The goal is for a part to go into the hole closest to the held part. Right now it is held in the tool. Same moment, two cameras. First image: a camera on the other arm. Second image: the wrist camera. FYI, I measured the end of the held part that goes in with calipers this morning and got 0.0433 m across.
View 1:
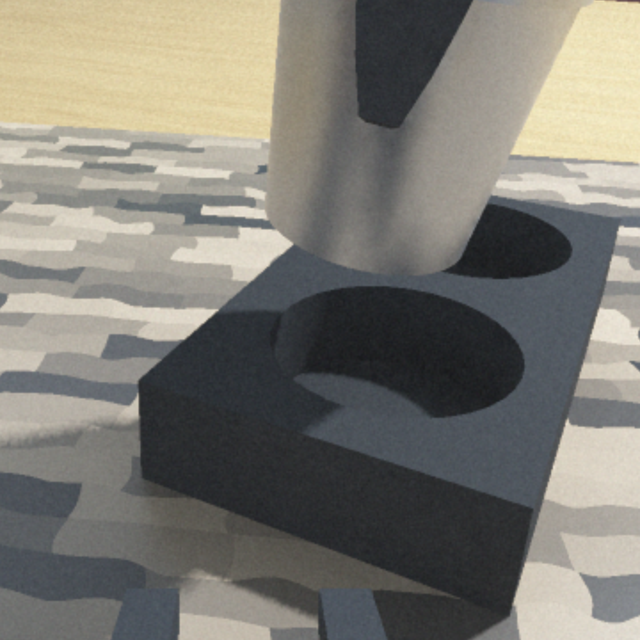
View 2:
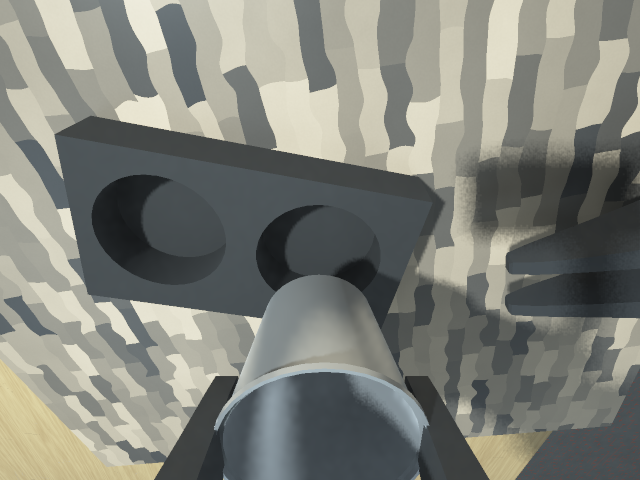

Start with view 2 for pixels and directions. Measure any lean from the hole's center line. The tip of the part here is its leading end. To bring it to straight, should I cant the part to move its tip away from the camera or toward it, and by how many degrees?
Tip toward the camera, 9°
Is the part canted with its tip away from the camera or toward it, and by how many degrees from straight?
Tip away from the camera, 9°
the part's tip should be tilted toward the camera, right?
yes
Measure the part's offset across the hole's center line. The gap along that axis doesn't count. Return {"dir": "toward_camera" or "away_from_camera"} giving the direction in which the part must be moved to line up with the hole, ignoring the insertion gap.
{"dir": "toward_camera"}
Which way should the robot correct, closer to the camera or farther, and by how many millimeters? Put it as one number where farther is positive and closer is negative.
-9.6 mm
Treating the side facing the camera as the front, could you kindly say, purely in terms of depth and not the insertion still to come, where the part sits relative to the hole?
Behind it
